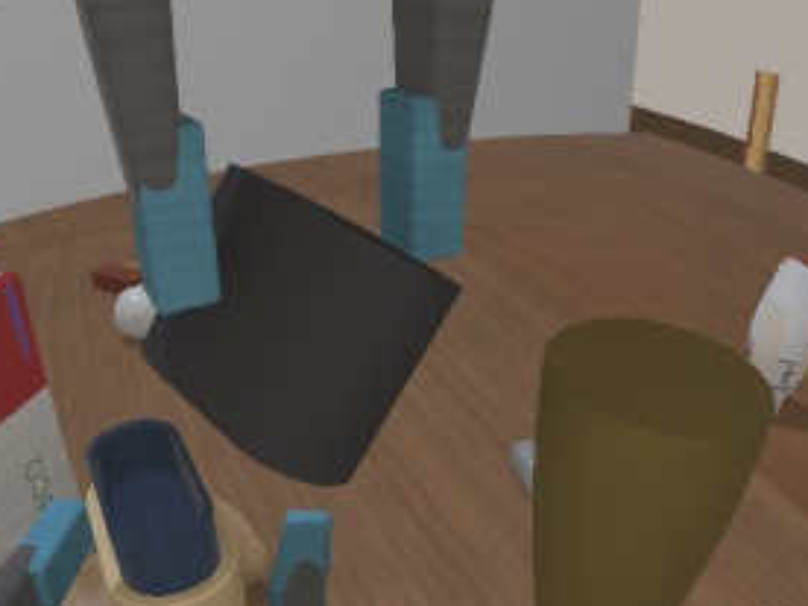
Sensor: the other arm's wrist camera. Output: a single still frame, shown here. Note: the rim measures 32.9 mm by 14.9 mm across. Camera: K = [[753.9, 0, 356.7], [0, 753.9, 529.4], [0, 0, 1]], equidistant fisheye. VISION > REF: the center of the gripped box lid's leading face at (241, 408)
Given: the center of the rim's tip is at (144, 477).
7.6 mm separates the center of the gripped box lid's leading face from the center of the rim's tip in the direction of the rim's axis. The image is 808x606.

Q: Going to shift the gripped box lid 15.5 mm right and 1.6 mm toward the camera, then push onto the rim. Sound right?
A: Not yet. That move goes the wrong way. Swing the gripped box lid's tail end 33° left and 7° toward the camera, pivoting on its bottom. Twist it 21° clockwise, as seen from its tail end. Shift the gripped box lid 15.5 mm left and 1.6 mm toward the camera. Then slide it straight on.

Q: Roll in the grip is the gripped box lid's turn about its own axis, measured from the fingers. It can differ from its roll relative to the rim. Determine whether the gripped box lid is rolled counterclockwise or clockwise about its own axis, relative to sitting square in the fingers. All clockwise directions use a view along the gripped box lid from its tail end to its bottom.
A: counterclockwise

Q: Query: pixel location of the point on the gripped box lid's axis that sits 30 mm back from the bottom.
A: (341, 219)

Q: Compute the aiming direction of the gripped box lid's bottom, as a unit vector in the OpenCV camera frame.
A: [-0.48, 0.79, 0.37]

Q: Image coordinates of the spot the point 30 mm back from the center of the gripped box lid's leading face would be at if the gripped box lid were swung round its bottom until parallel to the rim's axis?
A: (218, 205)

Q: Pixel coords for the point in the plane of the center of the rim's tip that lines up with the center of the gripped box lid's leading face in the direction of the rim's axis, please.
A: (246, 451)
